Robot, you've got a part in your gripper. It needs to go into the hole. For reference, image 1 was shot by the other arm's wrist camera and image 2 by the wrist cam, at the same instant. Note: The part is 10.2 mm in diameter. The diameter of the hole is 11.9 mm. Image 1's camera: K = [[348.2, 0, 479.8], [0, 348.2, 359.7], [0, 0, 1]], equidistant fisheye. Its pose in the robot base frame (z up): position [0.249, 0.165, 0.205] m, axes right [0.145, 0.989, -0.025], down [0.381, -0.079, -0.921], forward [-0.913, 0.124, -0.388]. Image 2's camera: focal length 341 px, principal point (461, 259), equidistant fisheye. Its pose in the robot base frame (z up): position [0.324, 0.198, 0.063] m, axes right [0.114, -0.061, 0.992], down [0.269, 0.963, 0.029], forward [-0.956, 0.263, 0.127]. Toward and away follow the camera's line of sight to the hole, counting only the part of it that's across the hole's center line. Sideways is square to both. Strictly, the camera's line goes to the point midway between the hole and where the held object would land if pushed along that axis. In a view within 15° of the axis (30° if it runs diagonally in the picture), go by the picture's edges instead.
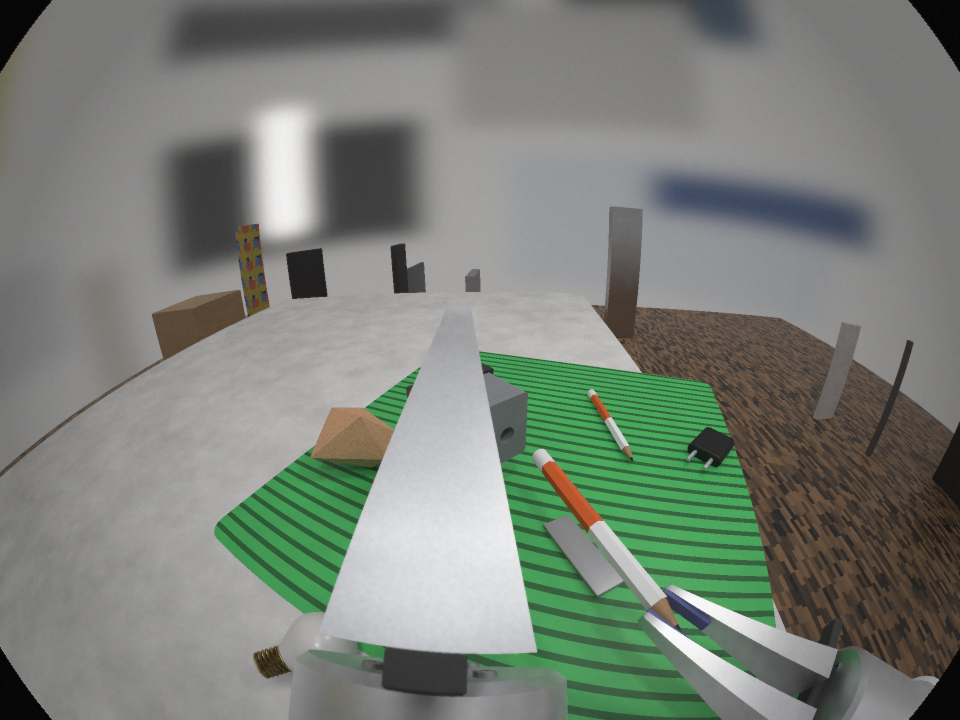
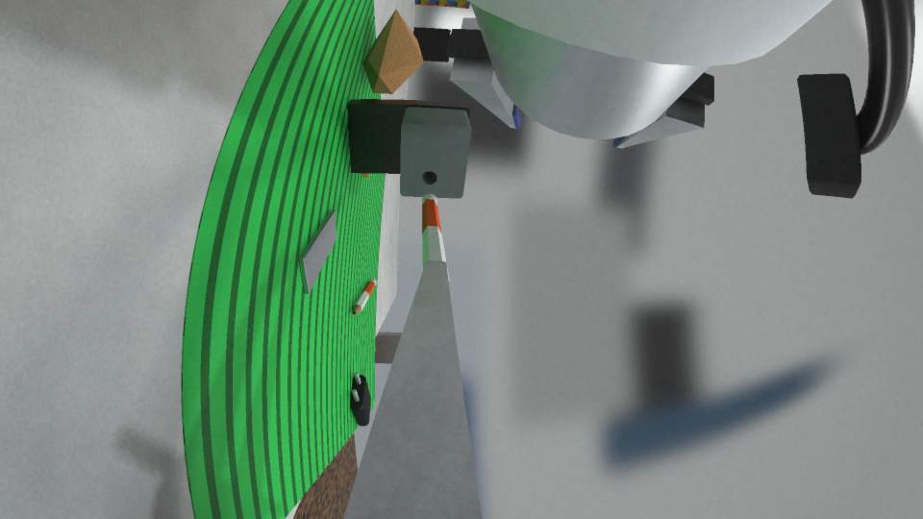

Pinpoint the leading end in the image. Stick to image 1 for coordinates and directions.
(538, 454)
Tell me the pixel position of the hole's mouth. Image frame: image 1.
(507, 435)
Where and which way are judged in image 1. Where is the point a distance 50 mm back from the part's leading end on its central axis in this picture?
(580, 507)
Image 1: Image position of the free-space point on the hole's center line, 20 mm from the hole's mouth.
(527, 448)
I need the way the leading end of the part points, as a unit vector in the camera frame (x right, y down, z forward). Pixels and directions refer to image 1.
[-0.31, -0.35, 0.88]
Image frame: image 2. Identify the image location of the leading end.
(429, 200)
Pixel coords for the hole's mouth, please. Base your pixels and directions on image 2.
(429, 178)
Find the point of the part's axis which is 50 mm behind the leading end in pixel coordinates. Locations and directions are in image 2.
(431, 224)
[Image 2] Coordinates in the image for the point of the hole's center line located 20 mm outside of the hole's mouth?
(429, 191)
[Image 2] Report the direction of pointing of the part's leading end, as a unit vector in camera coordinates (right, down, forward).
[-0.11, -0.43, 0.90]
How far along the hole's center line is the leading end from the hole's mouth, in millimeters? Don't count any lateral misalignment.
29 mm
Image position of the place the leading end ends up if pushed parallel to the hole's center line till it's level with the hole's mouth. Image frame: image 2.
(429, 179)
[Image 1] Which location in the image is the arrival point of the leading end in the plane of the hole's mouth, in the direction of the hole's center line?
(508, 434)
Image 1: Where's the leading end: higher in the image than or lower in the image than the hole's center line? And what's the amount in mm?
higher, 1 mm
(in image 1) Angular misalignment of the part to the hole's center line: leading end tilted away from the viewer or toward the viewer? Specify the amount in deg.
away, 13°
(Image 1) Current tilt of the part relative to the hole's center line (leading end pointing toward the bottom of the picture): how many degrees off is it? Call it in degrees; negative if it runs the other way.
-13
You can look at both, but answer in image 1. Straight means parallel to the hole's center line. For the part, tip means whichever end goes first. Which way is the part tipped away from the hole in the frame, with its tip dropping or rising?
rising
